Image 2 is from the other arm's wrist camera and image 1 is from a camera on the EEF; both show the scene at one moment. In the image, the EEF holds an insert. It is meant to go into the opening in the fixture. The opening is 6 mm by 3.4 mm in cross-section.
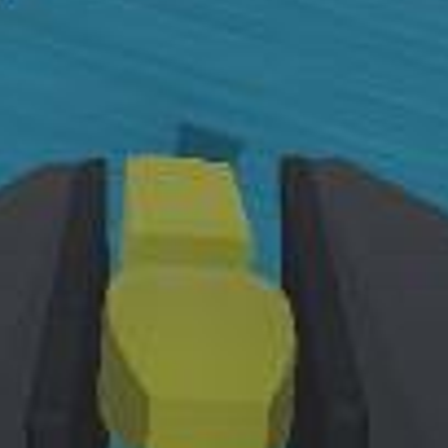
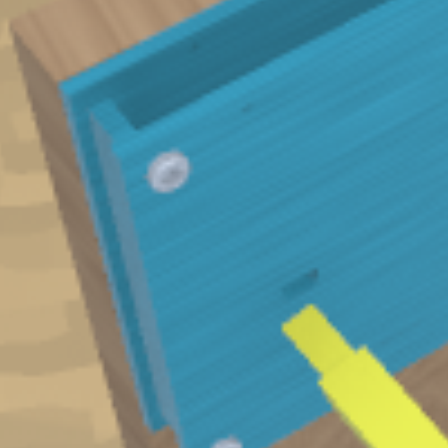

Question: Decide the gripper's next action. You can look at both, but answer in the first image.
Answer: Swing the insert's back end 2 degrees toward the bottom of the picture, pivoting on its tip. Turn it 13 degrees clockwise, as seen from its back end. Move the insert 3.2 mm to the right and 1.1 mm toward the top of the picture. Then slide it straight in.
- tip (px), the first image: (169, 174)
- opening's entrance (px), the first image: (207, 151)
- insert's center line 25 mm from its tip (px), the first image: (180, 247)
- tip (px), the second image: (299, 320)
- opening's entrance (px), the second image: (300, 285)
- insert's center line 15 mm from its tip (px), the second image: (360, 391)
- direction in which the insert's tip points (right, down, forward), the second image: [-0.59, -0.66, 0.46]
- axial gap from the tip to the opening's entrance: 3.6 mm
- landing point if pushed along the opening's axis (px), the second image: (284, 303)
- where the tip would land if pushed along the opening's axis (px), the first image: (169, 164)
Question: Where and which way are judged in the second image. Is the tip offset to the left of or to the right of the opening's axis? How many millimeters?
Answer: 3.2 mm left
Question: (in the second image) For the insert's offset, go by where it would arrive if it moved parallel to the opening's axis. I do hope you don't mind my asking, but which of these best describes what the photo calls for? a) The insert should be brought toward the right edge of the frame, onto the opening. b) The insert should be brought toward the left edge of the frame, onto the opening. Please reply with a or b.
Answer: a
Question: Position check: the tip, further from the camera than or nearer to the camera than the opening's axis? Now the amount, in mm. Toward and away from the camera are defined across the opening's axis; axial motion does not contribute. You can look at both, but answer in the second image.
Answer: 1.0 mm further
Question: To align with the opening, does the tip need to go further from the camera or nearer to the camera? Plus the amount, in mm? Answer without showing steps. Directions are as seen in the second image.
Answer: 1.0 mm nearer
